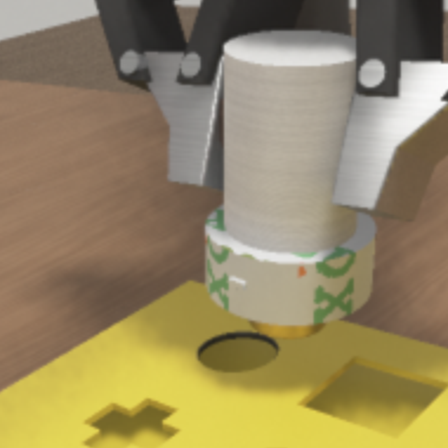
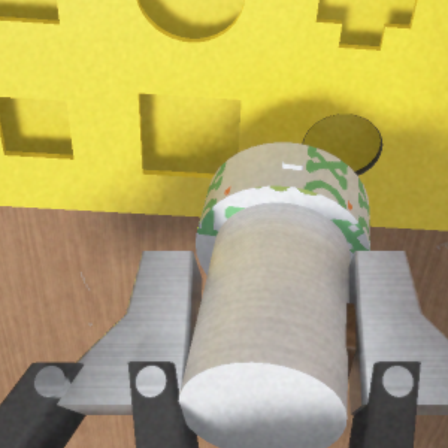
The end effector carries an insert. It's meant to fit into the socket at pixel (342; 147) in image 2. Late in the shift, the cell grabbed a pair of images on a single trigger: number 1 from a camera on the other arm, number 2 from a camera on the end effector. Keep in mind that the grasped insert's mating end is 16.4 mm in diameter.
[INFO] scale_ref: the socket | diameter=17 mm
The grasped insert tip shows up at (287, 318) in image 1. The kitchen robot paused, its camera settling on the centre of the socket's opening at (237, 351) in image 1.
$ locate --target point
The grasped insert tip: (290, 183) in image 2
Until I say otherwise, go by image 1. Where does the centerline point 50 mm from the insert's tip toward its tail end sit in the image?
(294, 75)
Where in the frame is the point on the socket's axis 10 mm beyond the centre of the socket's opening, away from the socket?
(233, 309)
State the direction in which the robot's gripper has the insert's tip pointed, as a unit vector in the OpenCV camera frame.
[0.02, 0.88, 0.48]
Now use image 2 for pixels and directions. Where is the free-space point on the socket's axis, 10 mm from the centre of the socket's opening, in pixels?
(345, 176)
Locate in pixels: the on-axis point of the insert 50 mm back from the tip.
(265, 385)
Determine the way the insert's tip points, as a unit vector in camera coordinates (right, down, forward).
[0.10, -0.64, 0.76]
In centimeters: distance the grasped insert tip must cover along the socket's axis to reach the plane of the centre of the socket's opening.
0.90 cm
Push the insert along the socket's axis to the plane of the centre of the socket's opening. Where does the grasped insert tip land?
(289, 157)
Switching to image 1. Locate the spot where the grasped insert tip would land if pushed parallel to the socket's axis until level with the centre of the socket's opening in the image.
(289, 357)
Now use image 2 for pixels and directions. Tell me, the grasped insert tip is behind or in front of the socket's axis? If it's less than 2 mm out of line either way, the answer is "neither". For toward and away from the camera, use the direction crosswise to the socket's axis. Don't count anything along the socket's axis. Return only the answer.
neither
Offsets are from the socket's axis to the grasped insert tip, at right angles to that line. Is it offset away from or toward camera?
Away
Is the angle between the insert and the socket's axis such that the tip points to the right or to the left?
right
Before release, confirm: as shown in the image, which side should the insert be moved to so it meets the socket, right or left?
Right
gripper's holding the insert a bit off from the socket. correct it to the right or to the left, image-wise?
to the right
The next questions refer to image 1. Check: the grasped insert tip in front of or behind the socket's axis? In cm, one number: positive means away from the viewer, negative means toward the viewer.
-0.43
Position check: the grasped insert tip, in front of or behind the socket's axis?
in front
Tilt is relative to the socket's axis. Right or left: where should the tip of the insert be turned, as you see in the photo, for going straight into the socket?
right
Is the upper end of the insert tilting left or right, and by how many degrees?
Right, 4.7 degrees
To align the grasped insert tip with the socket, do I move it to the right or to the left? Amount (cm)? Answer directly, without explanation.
left, 1.08 cm
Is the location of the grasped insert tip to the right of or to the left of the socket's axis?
right
